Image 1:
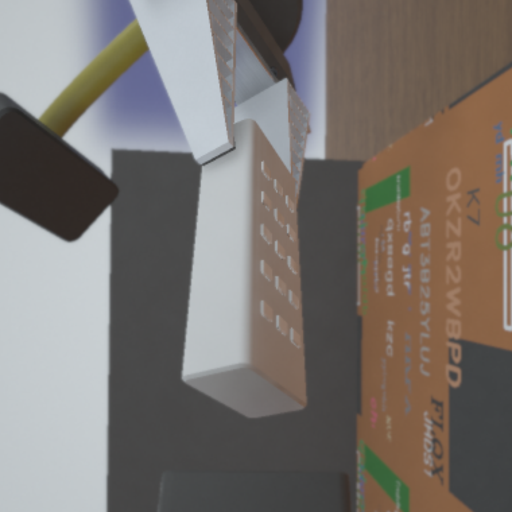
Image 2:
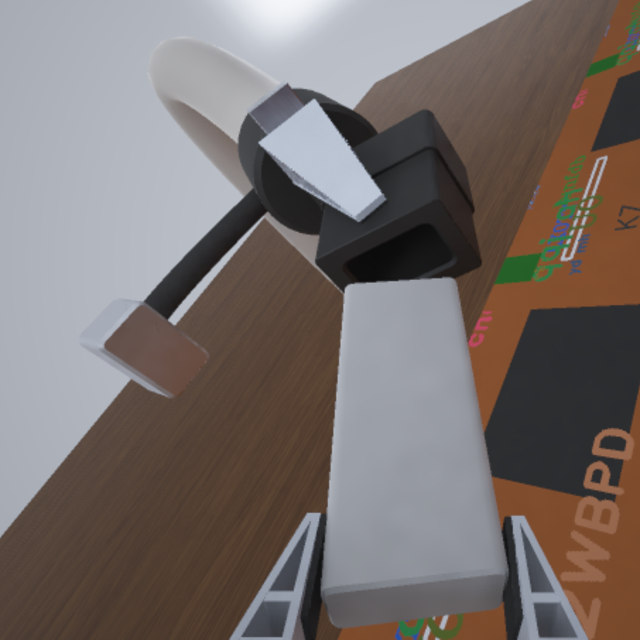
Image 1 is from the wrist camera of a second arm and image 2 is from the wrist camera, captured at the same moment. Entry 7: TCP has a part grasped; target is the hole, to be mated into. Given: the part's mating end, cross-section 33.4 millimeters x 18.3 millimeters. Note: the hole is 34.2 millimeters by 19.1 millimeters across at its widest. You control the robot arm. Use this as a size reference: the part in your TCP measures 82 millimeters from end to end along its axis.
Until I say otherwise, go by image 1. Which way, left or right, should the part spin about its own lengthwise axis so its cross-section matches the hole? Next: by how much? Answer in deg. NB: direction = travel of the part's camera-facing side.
29° right

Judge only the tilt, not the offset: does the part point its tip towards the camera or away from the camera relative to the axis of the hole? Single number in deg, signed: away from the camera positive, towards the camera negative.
-2

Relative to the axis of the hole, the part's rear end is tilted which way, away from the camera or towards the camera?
Away

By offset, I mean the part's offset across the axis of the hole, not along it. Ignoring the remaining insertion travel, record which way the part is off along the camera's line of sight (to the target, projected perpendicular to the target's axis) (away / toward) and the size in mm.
Away, 2.0 mm

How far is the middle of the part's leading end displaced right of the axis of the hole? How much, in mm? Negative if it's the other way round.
-2.4

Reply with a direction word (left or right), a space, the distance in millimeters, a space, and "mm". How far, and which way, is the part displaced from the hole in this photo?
left 2.4 mm

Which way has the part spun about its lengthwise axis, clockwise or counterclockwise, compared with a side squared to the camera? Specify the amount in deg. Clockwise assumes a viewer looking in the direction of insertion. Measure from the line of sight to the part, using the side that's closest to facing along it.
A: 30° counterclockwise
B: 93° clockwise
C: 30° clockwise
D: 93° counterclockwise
C

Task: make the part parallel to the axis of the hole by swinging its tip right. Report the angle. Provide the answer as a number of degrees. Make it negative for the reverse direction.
-1

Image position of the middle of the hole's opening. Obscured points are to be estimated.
[255, 491]

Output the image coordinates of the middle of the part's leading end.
[248, 395]

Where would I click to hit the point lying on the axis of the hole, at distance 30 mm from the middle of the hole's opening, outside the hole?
[259, 361]

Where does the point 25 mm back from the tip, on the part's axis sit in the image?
[250, 306]

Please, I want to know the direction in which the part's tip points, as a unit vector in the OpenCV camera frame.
[0.02, 0.83, -0.56]

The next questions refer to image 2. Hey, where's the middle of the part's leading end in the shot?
[402, 301]

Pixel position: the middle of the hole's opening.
[400, 263]

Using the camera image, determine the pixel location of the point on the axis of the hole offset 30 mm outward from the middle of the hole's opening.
[401, 328]

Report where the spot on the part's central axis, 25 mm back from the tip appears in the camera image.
[405, 364]

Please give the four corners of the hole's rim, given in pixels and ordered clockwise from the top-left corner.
[342, 266], [429, 222], [456, 261], [373, 299]

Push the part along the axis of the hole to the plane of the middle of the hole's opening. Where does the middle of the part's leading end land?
[401, 256]

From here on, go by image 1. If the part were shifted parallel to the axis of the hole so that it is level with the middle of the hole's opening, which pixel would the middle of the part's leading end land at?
[245, 492]
